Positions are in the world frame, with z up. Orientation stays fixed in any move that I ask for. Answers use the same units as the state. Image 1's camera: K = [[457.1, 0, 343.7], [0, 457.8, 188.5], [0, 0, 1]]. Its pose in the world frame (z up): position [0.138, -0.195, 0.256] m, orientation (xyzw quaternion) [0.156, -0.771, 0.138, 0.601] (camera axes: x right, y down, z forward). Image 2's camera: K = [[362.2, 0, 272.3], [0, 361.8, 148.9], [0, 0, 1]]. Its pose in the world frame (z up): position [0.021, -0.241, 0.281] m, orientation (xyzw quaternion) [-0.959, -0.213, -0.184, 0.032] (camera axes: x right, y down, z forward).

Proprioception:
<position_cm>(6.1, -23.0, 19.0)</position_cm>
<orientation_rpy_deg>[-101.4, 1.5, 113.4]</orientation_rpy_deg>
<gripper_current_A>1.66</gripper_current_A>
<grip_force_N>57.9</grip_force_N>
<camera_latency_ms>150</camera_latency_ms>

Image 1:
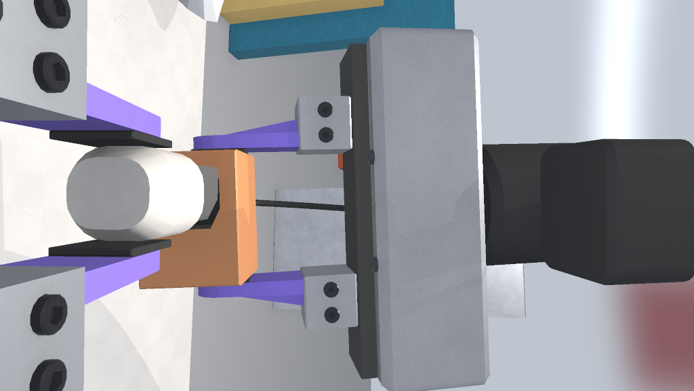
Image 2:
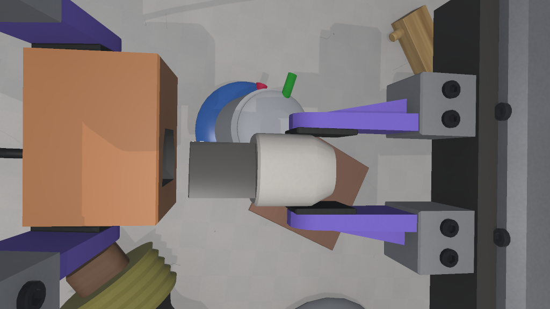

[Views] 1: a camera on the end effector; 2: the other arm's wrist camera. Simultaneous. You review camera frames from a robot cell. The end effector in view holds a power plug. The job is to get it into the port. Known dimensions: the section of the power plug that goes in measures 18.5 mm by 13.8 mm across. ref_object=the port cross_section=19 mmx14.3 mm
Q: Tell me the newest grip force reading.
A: 57.9 N
